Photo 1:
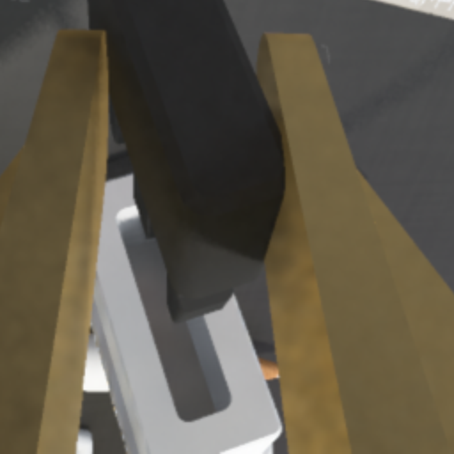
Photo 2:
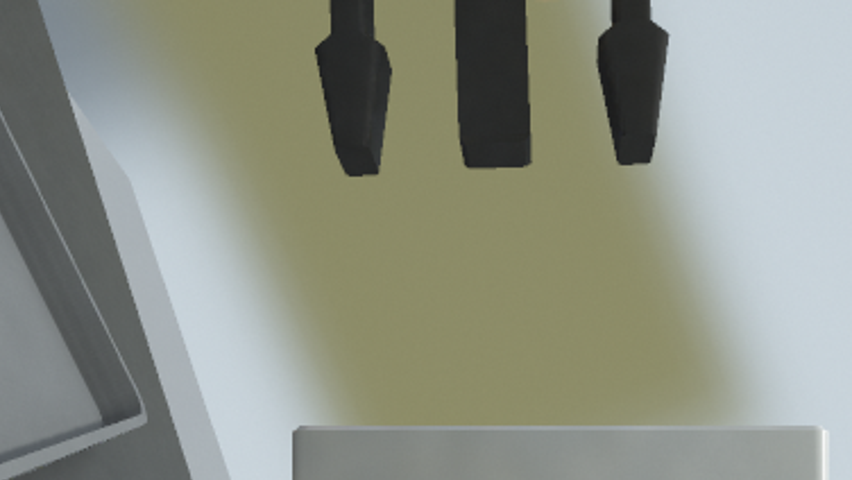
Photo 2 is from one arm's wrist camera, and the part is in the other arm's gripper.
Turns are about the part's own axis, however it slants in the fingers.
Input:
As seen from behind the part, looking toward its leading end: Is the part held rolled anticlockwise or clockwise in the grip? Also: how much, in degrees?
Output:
anticlockwise, 19 deg
